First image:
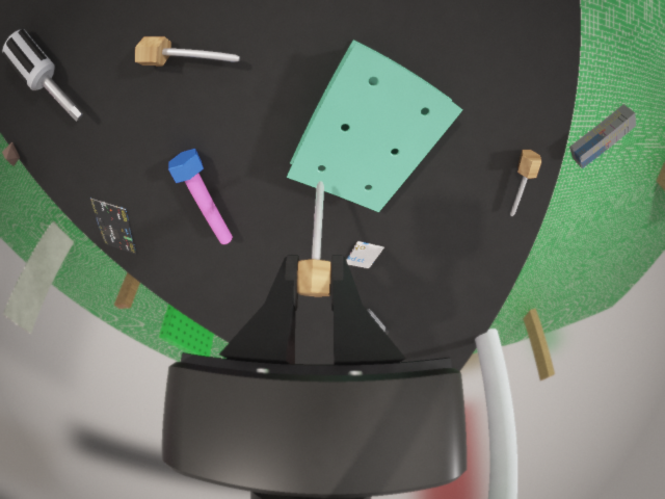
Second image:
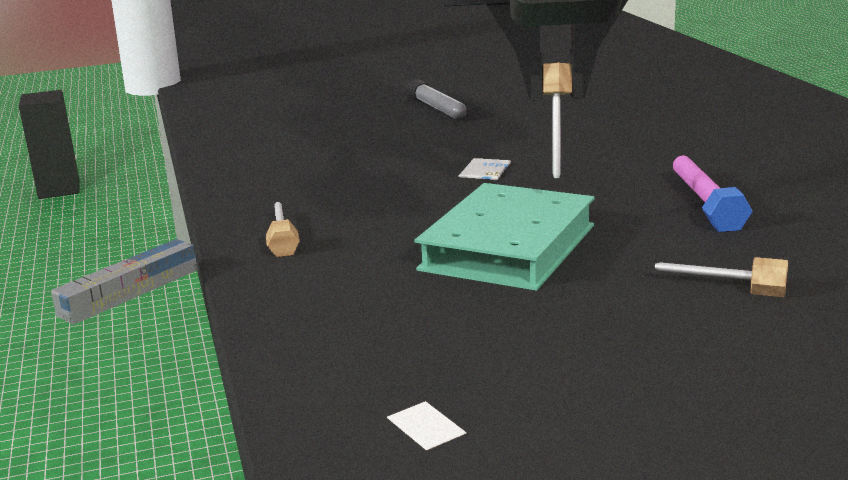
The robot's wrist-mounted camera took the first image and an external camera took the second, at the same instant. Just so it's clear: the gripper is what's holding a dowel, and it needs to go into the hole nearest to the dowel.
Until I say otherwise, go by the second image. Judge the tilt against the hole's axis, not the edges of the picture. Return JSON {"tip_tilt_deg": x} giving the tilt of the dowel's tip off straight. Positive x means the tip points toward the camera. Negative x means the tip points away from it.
{"tip_tilt_deg": 22}

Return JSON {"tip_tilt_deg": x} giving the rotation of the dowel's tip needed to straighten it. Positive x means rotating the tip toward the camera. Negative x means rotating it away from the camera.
{"tip_tilt_deg": -22}

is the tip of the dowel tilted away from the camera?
no
